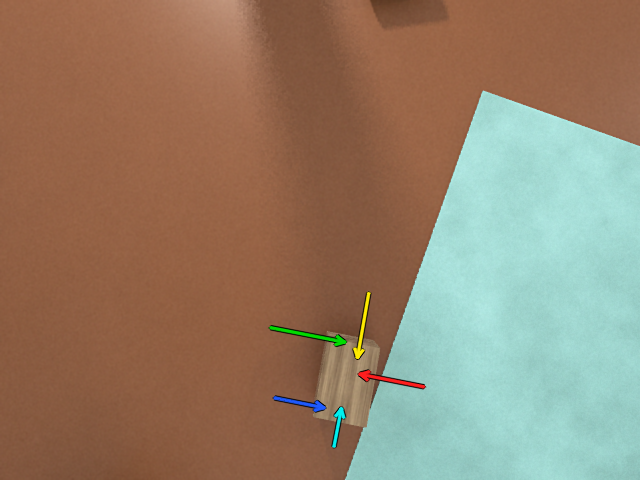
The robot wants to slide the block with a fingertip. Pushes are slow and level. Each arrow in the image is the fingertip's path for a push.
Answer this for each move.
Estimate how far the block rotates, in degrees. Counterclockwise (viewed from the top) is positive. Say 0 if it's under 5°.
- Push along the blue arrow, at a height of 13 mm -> 22
